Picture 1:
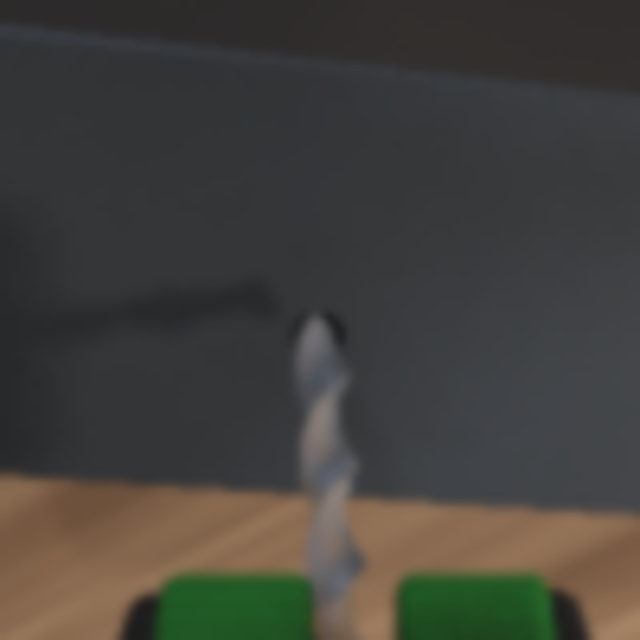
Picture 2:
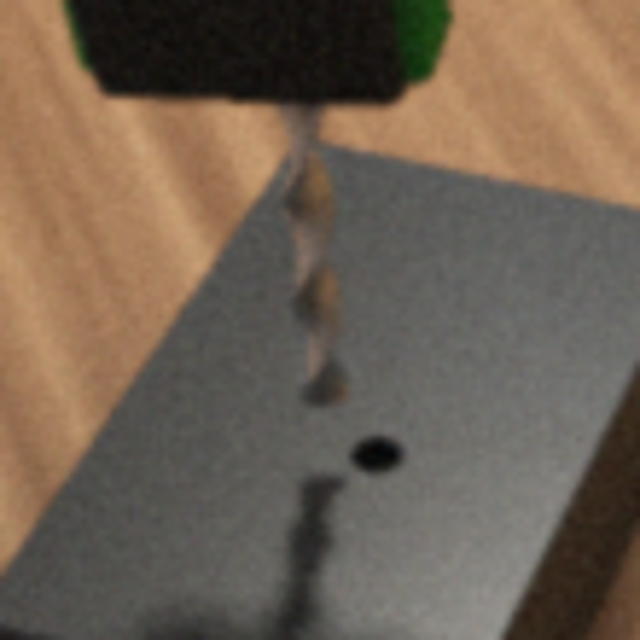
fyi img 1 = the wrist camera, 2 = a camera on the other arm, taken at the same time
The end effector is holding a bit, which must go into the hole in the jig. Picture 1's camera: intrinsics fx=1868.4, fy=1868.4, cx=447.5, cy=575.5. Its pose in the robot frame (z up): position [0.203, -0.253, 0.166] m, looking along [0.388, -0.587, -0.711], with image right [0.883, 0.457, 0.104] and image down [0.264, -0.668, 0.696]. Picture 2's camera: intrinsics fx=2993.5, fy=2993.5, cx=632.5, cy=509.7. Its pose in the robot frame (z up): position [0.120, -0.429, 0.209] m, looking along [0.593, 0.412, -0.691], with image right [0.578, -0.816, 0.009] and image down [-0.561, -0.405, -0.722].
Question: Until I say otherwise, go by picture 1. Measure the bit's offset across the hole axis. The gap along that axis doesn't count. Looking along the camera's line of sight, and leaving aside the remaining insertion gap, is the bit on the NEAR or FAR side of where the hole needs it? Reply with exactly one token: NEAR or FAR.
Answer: NEAR
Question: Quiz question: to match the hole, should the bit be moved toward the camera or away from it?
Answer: Away from it
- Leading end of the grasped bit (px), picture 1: [319, 337]
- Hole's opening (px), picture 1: [317, 335]
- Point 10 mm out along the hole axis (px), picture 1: [326, 428]
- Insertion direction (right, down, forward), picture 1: [-0.10, -0.70, 0.71]
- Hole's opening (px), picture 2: [377, 455]
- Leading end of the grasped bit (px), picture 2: [324, 399]
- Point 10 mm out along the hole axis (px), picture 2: [370, 351]
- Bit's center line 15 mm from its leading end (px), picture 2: [310, 236]
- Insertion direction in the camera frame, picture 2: [-0.01, 0.72, 0.69]
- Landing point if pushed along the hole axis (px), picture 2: [328, 450]
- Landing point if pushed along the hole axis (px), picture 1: [315, 292]
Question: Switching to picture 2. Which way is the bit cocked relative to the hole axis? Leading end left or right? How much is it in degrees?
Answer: 0°
